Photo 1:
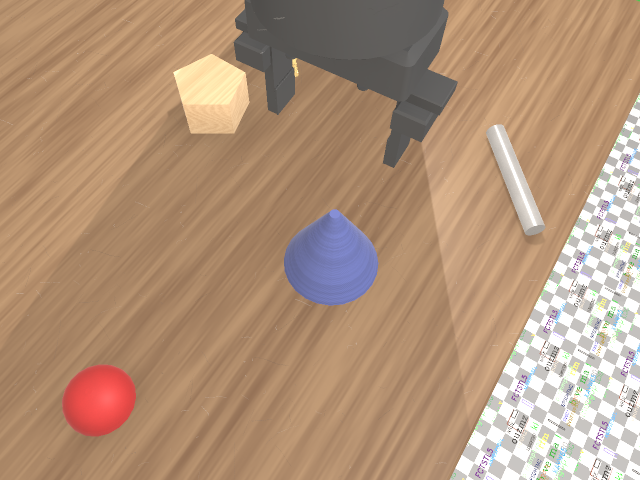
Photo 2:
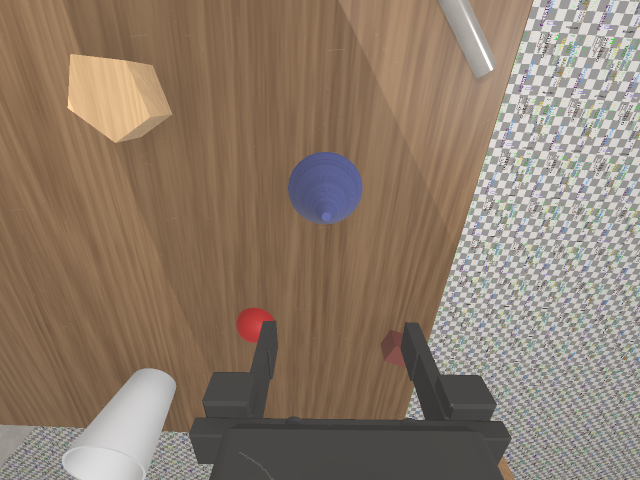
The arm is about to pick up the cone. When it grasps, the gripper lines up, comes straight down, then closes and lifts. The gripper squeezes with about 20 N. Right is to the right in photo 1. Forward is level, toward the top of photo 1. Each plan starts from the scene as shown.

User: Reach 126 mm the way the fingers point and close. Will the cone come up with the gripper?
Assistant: No

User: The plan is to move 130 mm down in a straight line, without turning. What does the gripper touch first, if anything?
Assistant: Nothing

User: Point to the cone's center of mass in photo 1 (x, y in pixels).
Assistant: (331, 249)

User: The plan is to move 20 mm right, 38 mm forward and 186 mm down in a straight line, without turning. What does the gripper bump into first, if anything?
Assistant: The cone

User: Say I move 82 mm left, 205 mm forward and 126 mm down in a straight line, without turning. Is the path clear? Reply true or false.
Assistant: true

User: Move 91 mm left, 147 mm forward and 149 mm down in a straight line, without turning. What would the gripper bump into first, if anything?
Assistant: The pentagonal block
